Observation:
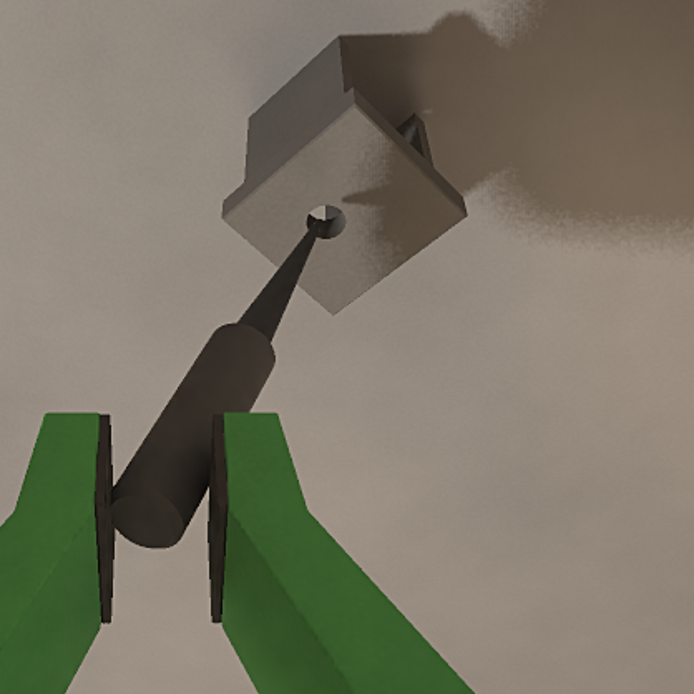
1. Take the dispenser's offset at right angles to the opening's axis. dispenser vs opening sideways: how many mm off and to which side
1.2 mm, left
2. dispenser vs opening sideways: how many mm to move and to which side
1.2 mm, right
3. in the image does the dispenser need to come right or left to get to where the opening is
right
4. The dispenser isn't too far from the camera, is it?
No, it isn't.
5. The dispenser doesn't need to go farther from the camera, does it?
Yes, it does.
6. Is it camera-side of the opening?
Yes.
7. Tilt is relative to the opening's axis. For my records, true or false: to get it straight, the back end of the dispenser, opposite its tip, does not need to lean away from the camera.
False
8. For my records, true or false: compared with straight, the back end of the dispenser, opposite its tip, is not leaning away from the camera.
True
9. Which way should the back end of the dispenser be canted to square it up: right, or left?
It should be canted right.
